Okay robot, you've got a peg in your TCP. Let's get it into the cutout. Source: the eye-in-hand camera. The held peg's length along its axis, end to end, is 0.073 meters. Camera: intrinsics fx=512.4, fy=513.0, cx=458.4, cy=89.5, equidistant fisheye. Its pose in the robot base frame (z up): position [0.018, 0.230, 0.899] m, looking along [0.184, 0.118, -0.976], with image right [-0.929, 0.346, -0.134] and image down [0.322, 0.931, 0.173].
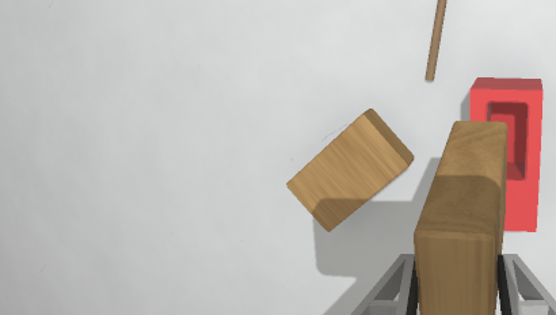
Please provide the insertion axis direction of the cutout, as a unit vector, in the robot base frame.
[0.00, 0.00, -1.00]
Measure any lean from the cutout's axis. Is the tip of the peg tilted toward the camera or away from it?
toward
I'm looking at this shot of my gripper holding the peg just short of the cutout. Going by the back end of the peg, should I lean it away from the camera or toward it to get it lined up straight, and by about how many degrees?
Toward the camera, 9°
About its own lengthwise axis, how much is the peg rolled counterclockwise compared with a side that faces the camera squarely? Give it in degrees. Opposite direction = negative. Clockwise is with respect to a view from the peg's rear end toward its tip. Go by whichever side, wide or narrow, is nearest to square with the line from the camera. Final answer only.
+10
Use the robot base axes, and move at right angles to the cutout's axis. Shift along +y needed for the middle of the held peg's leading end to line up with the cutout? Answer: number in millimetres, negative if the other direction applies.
+10.6
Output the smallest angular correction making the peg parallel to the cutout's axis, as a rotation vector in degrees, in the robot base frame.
[8, -3, 0]
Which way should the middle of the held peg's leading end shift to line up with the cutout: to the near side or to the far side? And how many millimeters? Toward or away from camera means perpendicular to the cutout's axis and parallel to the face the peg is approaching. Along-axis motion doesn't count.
far side, 7.2 mm
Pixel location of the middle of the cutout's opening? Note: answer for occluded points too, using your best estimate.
(506, 142)
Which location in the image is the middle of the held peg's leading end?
(480, 169)
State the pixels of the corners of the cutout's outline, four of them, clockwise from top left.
(487, 102), (527, 103), (524, 181), (485, 179)
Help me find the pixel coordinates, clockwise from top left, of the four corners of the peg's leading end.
(456, 122), (504, 123), (502, 213), (458, 211)
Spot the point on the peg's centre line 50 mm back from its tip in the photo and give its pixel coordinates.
(465, 247)
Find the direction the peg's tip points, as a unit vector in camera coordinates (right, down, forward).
[0.13, -0.32, 0.94]
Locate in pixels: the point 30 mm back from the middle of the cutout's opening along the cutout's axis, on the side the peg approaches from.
(503, 160)
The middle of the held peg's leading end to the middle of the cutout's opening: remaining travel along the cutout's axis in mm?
Hard to tell from this far: probably 46 to 73 mm. A closer look would help.
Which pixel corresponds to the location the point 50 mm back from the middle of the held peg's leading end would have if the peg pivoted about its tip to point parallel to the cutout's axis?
(464, 224)
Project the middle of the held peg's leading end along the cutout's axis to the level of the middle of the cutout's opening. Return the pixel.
(493, 125)
